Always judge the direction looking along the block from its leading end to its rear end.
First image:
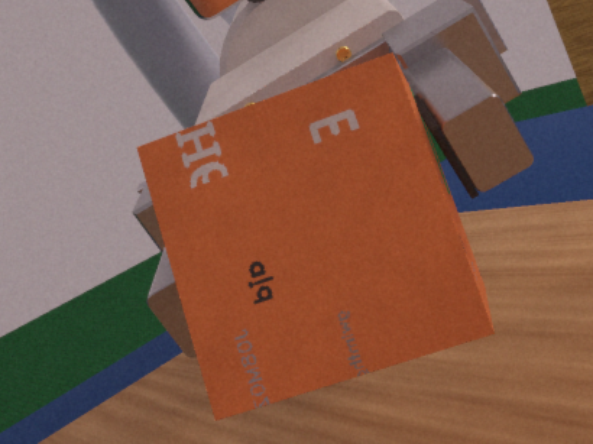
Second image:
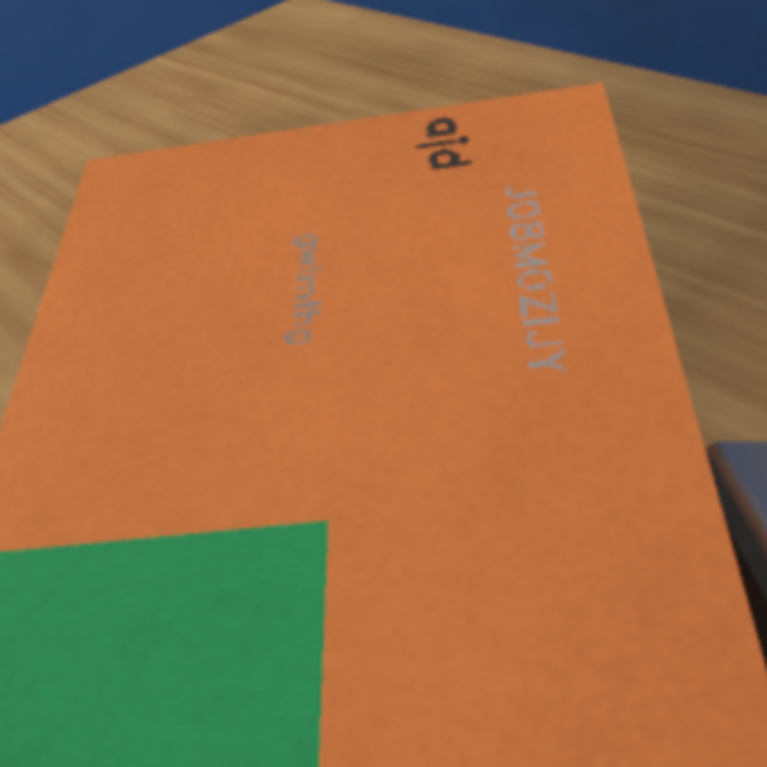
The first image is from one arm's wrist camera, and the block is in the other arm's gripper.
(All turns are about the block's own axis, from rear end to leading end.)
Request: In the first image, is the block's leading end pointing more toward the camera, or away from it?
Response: Toward
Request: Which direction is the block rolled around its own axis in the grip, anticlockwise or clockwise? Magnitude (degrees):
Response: Clockwise, 11°
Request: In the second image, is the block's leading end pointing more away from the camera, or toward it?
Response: Away
